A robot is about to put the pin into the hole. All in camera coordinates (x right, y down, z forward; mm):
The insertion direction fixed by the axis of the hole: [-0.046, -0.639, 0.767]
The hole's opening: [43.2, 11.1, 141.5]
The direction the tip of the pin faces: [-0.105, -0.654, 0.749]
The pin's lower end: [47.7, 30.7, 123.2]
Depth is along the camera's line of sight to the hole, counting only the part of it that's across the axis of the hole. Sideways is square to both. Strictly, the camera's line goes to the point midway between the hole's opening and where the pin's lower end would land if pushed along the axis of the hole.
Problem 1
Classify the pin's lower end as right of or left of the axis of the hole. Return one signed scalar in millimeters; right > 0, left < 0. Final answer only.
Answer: 1.5

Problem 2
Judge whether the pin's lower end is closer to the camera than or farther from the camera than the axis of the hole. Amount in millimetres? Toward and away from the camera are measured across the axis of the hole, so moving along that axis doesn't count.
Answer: Farther, 4.4 mm

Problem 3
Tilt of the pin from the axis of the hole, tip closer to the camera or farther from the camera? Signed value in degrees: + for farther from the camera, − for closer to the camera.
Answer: -3

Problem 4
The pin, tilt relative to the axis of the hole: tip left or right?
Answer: Left
